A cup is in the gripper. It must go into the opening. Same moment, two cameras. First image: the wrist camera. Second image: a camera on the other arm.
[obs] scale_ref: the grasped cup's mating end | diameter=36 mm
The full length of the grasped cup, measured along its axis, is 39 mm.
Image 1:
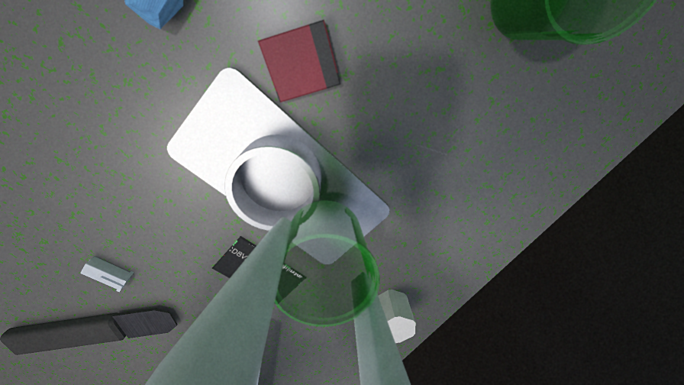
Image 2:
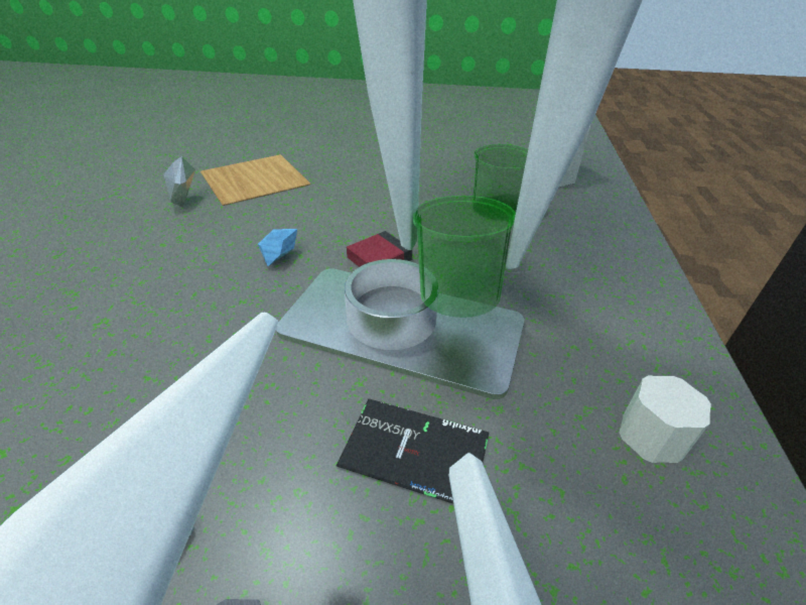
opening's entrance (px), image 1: (272, 192)
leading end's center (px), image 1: (325, 233)
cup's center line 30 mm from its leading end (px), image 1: (324, 269)
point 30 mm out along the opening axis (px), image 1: (259, 227)
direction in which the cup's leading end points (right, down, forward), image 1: [-0.05, -0.34, 0.94]
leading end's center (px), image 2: (460, 294)
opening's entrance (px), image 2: (391, 285)
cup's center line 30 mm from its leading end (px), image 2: (463, 233)
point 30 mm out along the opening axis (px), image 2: (391, 230)
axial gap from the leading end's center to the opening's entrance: 3.5 mm
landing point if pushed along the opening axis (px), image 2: (459, 299)
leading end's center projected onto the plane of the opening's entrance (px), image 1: (325, 229)

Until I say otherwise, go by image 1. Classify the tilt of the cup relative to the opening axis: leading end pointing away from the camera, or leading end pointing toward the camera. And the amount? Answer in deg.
away, 6°

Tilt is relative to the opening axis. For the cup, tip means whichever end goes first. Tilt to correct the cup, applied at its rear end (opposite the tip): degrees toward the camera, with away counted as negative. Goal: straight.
-6°

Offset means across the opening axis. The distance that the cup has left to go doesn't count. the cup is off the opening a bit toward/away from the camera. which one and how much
away, 16.4 mm

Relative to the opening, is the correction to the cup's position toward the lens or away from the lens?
Toward the lens

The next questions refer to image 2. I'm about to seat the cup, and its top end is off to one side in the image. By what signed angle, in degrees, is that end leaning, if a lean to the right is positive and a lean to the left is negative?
-3°

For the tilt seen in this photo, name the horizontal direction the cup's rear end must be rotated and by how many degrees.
Right, 3°
